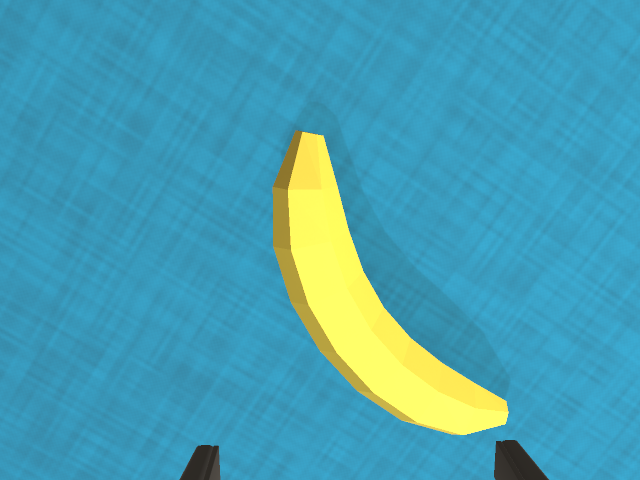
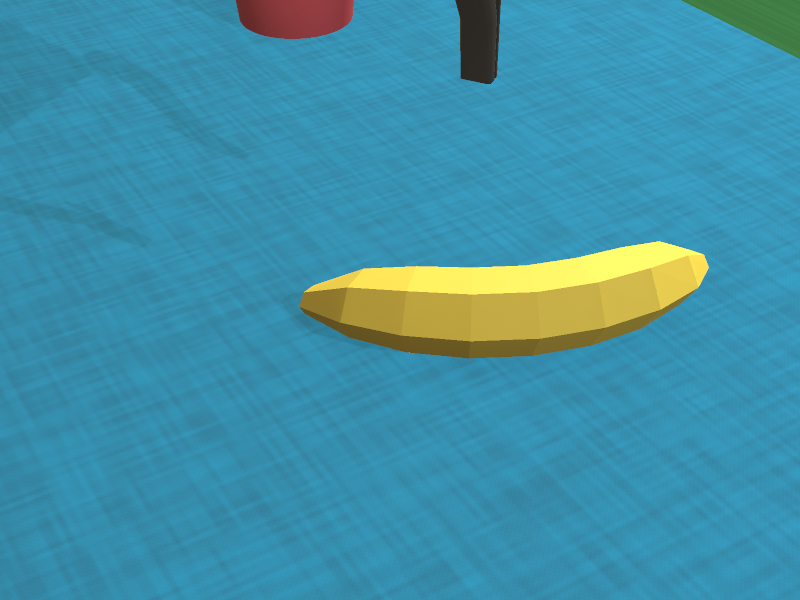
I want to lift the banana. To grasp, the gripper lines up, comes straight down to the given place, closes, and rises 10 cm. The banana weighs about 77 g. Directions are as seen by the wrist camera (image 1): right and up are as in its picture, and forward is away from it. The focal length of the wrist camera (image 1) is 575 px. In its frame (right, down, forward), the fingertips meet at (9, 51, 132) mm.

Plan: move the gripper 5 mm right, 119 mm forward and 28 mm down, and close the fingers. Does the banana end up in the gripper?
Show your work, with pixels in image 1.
Open fingertips: (278, 421) and (423, 418)
Their height above the table: 9 mm
Way in: a finger hits the banana at (438, 427).
Answer: No.
